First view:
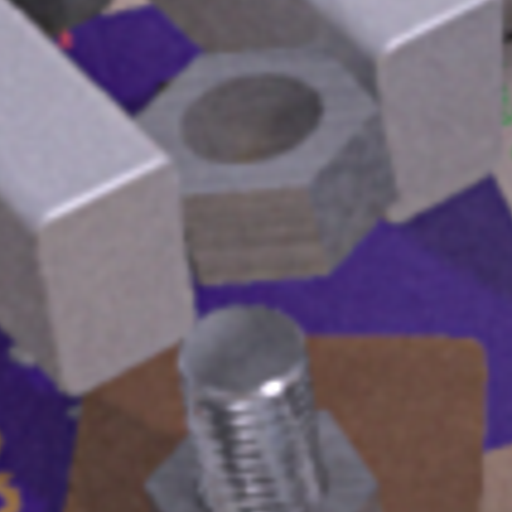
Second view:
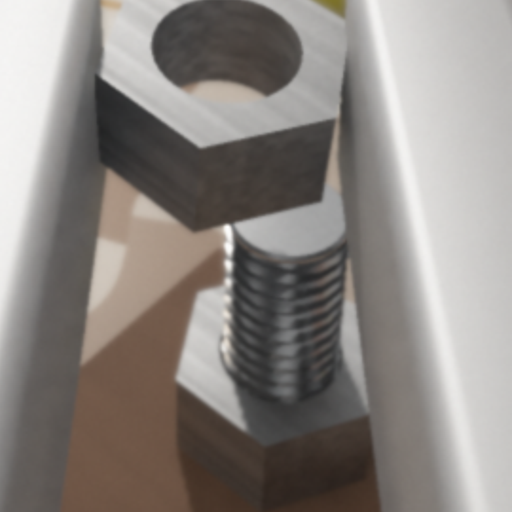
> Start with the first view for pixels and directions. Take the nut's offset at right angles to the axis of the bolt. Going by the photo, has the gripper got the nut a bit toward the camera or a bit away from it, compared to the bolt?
A bit away from the camera, 5.4 mm.

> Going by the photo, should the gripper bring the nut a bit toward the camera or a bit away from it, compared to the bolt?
A bit toward the camera, 5.4 mm.

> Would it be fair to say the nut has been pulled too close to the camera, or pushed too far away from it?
pushed

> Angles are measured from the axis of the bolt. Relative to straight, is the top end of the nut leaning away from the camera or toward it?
It leans 5 degrees away from the camera.

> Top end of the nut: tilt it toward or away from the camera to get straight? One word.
toward

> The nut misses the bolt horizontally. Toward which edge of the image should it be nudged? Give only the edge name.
left

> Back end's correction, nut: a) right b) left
a
